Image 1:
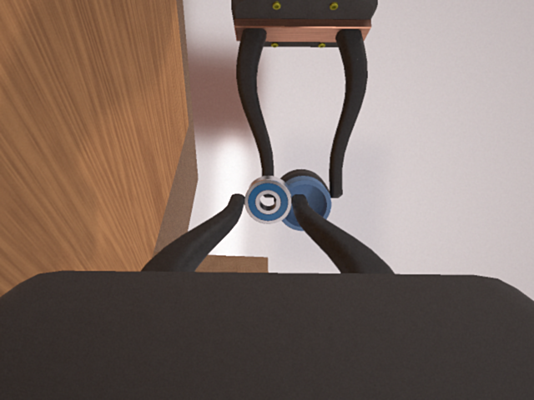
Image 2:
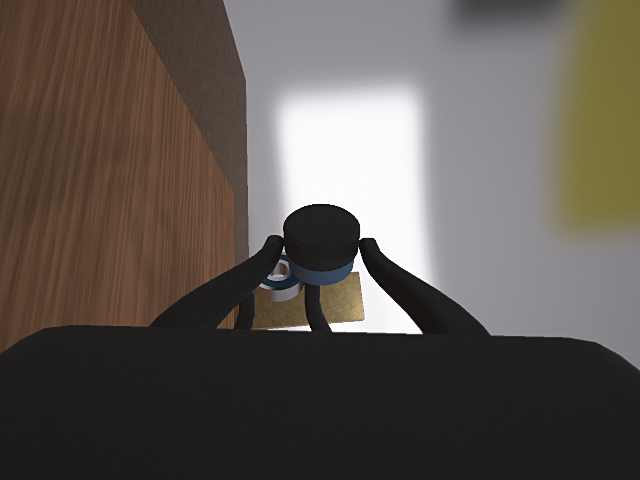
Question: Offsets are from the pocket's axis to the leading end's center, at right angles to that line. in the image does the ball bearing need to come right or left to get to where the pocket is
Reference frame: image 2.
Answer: right
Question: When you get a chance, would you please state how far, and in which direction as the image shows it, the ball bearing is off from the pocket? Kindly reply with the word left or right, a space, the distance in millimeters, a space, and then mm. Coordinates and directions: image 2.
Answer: left 21 mm
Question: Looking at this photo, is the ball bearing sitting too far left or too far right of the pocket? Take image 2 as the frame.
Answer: It's sitting too far left.
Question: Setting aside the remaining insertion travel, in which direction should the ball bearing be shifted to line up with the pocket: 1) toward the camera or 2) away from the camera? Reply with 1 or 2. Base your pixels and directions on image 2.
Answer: 2
